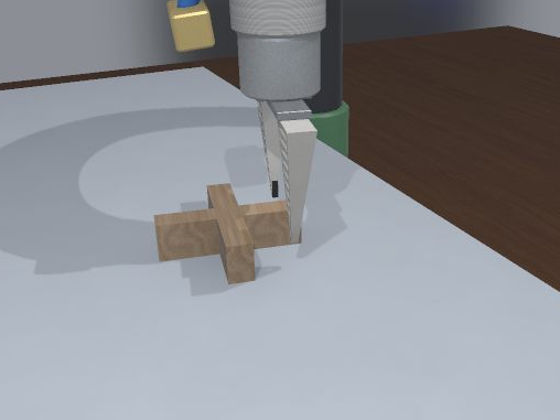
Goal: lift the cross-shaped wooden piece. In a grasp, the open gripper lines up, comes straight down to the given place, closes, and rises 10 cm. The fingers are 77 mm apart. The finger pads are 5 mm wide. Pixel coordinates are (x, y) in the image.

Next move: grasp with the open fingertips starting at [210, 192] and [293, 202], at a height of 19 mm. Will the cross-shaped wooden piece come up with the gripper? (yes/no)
no
